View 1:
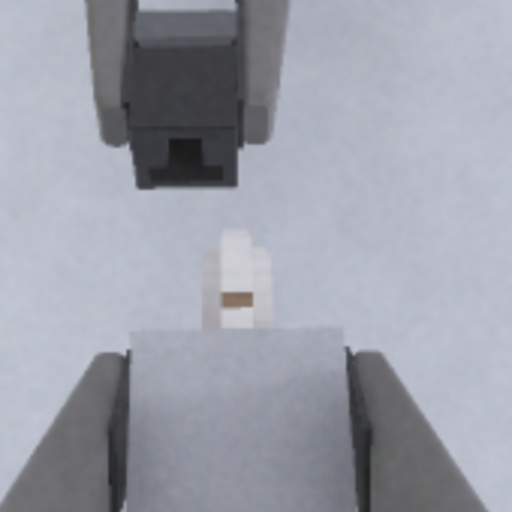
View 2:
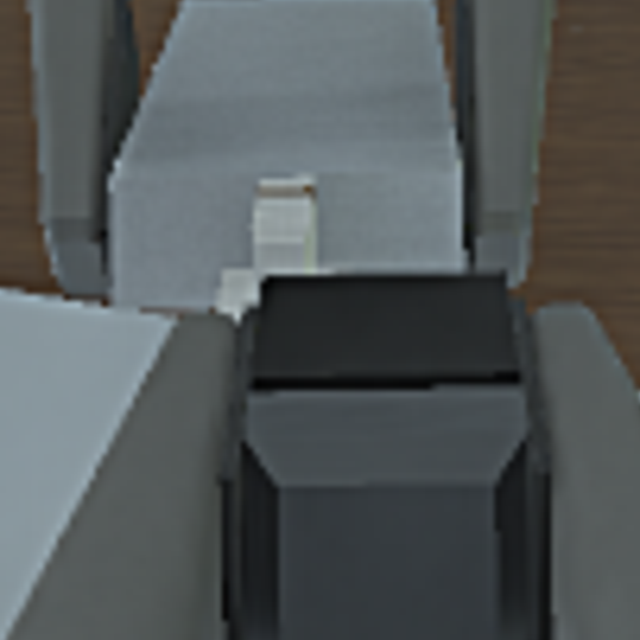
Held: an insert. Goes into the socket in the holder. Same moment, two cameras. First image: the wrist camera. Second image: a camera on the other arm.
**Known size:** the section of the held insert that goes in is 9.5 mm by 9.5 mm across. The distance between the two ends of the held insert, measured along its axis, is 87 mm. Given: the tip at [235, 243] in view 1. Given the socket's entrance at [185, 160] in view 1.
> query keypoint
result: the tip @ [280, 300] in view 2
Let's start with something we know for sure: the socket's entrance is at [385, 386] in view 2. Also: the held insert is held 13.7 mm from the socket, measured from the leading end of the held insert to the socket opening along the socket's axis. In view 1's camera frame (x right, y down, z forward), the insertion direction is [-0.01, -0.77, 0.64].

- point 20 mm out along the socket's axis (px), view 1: [182, 285]
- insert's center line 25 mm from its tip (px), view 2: [292, 200]
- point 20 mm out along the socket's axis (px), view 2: [384, 263]
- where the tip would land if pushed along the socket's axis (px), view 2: [272, 388]
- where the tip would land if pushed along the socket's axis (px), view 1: [234, 159]

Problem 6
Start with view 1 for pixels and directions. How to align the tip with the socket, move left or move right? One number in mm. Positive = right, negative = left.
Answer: -7.1

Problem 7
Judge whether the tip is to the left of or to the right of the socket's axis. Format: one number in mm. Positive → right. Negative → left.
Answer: 7.1

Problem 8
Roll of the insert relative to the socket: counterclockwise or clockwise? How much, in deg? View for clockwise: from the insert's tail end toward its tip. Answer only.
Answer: 0°

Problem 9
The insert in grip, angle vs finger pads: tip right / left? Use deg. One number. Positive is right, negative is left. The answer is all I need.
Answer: -1

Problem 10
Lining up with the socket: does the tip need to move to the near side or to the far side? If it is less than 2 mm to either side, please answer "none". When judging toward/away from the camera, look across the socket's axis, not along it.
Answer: none

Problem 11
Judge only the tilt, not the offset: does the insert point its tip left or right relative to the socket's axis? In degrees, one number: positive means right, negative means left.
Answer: 0
